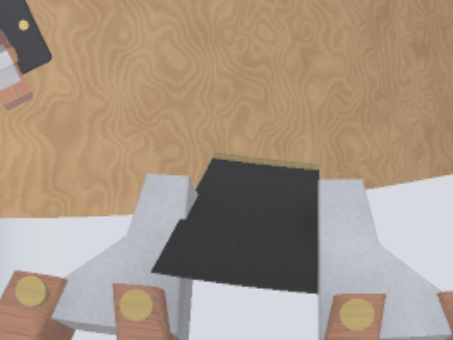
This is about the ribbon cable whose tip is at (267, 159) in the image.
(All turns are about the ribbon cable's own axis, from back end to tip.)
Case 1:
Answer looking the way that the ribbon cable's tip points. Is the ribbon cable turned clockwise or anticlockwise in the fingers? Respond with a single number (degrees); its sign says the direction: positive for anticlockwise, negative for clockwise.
-6
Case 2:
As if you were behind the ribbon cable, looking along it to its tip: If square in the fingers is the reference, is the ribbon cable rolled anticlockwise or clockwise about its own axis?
Clockwise
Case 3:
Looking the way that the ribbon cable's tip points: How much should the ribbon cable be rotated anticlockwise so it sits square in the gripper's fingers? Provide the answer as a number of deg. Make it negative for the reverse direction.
6
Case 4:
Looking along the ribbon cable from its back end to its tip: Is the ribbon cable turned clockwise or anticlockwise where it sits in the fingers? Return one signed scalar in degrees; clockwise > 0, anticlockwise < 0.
6
